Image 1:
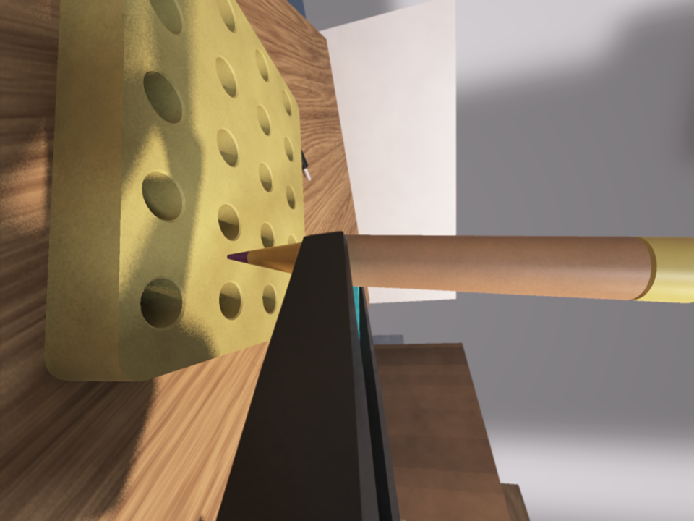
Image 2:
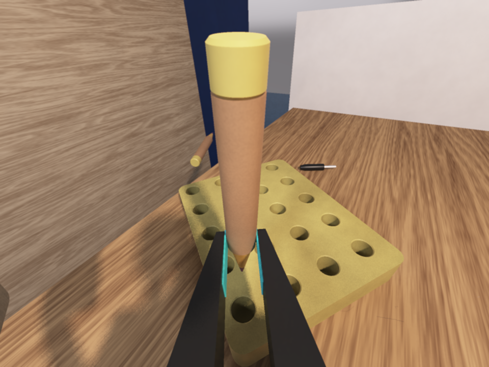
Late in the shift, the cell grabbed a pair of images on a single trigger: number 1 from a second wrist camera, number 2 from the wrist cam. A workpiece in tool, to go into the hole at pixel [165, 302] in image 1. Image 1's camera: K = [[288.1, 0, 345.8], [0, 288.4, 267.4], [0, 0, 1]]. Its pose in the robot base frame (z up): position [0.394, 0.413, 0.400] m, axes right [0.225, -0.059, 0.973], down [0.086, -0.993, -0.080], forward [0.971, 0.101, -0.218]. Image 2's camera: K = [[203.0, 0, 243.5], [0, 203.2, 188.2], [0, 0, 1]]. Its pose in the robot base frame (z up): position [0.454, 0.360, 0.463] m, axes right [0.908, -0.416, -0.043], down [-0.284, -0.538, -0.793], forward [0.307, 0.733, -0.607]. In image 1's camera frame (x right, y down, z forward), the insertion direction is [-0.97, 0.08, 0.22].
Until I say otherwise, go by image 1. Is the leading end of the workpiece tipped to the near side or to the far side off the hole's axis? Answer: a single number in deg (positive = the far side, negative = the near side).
1
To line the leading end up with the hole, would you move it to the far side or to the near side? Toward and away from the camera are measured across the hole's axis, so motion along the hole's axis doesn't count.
Near side
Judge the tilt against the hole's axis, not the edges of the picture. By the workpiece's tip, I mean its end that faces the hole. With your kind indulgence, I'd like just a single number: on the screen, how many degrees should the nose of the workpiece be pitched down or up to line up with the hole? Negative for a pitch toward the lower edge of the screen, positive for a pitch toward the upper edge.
-7°
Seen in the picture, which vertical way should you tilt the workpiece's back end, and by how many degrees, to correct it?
Up, 7°
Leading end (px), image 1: [228, 256]
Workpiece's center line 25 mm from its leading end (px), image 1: [298, 258]
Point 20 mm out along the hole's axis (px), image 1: [220, 299]
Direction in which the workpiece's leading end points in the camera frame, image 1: [-0.97, -0.03, 0.24]
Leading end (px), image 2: [242, 270]
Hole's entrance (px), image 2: [243, 308]
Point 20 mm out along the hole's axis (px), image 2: [241, 293]
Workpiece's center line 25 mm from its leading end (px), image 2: [241, 250]
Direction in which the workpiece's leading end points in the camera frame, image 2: [0.00, 0.72, 0.69]
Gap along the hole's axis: 18.5 mm
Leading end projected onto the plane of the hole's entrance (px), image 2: [243, 285]
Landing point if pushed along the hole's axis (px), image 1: [180, 261]
